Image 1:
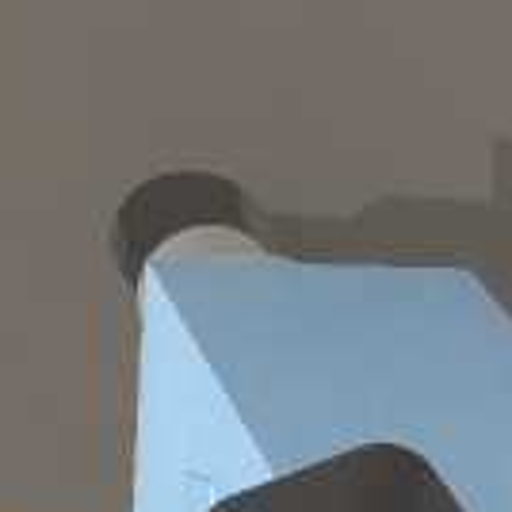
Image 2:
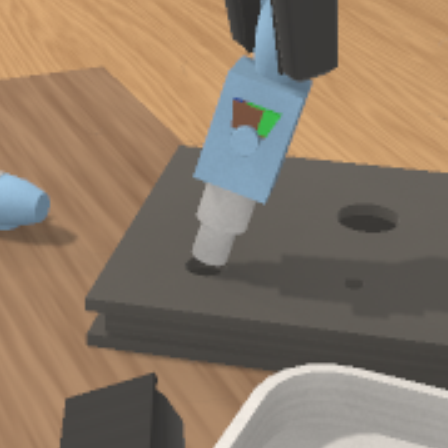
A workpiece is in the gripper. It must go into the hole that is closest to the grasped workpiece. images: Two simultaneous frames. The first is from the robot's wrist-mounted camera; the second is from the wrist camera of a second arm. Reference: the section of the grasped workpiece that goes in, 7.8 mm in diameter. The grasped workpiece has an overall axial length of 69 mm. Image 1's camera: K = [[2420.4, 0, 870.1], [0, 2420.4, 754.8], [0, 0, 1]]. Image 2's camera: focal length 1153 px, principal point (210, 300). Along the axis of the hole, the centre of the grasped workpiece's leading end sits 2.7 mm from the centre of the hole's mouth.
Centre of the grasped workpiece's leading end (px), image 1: (207, 290)
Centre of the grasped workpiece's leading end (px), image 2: (208, 257)
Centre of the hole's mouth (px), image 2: (205, 265)

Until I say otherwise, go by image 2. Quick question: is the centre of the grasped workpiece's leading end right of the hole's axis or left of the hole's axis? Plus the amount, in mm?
Right, 1 mm
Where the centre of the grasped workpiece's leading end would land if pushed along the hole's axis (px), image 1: (210, 266)
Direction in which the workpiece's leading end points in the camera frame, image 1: [-0.44, -0.52, 0.74]
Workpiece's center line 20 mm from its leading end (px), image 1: (303, 442)
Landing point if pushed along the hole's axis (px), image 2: (208, 268)
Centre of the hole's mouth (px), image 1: (196, 246)

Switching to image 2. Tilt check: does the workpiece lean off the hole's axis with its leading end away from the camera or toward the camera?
Toward

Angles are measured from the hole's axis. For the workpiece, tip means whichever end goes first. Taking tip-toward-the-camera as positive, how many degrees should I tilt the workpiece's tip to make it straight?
-5 degrees

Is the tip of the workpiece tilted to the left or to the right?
The tip is tilted to the left.

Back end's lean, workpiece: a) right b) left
a

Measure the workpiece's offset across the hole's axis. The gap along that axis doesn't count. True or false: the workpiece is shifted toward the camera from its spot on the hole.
True

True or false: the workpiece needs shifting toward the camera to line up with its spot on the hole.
False
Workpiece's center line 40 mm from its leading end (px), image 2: (269, 85)
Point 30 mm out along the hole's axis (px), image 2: (208, 138)

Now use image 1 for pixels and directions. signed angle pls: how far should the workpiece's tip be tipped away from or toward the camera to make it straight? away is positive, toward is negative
-9°

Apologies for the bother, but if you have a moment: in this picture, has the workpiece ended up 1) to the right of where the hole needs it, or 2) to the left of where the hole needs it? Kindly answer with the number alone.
1

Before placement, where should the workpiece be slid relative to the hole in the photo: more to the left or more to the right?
It should be slid more to the left.
